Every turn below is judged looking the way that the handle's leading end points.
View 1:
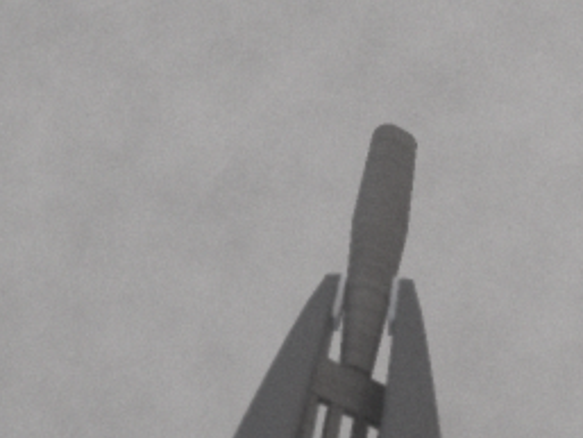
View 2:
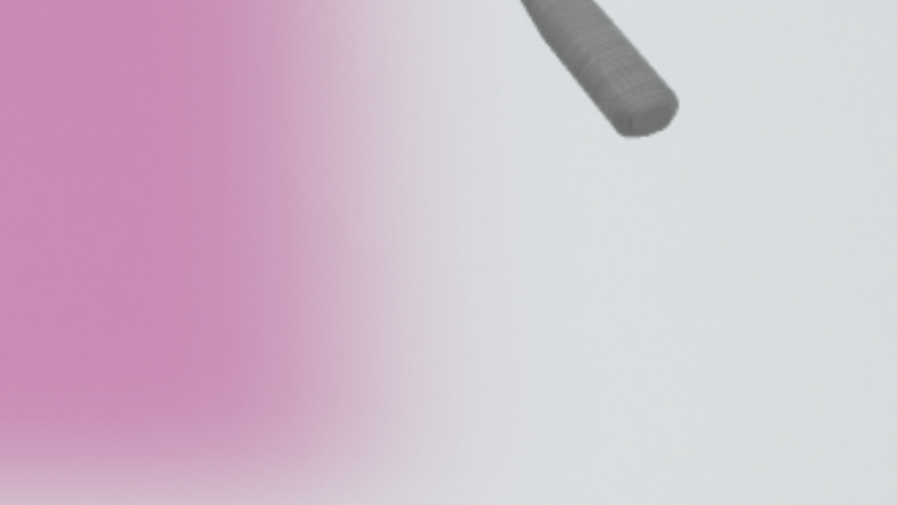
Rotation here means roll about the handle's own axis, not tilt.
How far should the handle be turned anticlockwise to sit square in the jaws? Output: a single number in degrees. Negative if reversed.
29
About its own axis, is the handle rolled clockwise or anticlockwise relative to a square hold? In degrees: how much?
Clockwise, 29°
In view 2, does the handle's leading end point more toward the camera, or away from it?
Toward
